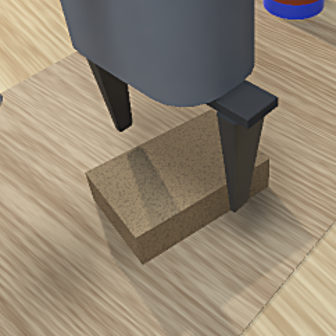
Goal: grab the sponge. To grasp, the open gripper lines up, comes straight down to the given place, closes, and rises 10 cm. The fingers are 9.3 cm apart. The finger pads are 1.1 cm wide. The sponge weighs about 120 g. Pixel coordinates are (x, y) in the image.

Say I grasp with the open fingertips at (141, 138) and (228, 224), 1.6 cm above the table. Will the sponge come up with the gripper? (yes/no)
yes
